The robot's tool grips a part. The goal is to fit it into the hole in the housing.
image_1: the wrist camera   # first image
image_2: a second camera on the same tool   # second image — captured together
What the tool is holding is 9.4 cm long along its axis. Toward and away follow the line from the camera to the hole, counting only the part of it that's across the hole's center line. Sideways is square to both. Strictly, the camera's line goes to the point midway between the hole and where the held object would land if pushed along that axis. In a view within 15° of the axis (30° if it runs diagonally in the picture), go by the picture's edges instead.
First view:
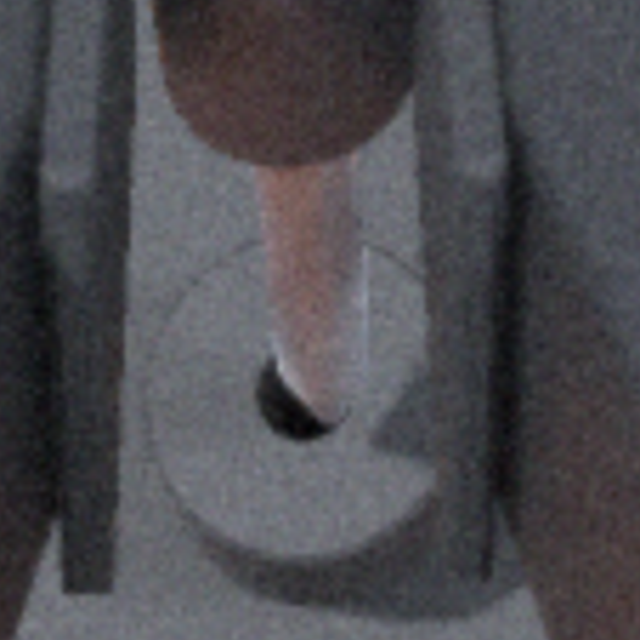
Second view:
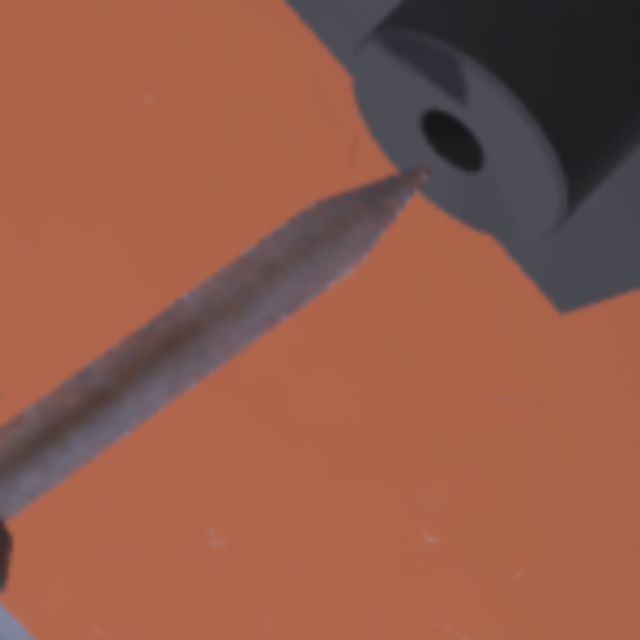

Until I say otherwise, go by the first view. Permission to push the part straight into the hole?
Not yet. Swing the part's back end 13° down in the image, pivoting on its leading end. Shift the part 1.8 mm left and 2.4 mm up in the image. Then guide it straight in.
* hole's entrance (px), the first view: (304, 391)
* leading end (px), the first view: (332, 419)
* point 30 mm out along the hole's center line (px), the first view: (256, 239)
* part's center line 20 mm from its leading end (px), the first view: (311, 232)
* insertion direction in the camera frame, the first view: [0.01, 0.47, 0.88]
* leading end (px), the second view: (427, 168)
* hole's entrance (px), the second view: (452, 140)
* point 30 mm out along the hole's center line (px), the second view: (132, 456)
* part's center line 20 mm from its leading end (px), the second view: (168, 355)
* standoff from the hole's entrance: 4.2 mm
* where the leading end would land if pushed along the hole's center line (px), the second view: (470, 125)
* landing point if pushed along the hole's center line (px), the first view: (337, 437)
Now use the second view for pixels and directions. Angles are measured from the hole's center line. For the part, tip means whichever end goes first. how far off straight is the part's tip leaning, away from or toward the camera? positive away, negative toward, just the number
-9°
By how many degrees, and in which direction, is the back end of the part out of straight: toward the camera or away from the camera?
9°, away from the camera
